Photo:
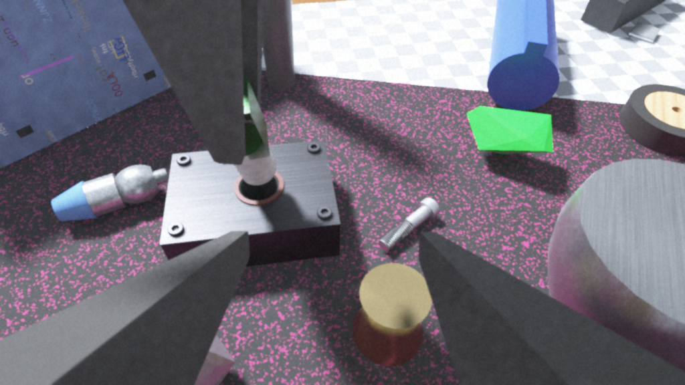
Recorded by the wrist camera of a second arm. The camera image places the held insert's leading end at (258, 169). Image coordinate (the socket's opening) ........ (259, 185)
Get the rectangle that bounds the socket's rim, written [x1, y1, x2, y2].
[240, 171, 277, 199]
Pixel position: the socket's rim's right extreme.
(277, 182)
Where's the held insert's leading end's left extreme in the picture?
(242, 174)
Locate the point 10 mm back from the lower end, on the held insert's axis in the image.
(251, 156)
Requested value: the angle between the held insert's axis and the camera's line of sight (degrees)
34.1
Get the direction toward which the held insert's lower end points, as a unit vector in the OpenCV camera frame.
[0.10, 0.46, 0.89]
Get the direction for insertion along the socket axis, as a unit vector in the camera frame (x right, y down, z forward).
[-0.02, 0.66, 0.76]
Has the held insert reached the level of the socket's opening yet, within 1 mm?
No
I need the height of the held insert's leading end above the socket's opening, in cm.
1.1
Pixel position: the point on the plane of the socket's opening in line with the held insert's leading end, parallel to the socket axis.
(262, 187)
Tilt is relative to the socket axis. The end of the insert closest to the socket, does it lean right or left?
It leans right.
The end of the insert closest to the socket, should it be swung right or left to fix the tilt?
It should be swung left.
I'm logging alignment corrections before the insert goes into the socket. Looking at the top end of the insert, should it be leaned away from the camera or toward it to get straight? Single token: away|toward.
away
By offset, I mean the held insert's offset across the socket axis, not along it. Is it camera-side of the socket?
Yes.
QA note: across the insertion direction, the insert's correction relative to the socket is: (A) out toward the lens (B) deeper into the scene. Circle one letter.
B
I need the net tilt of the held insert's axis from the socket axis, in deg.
15.2
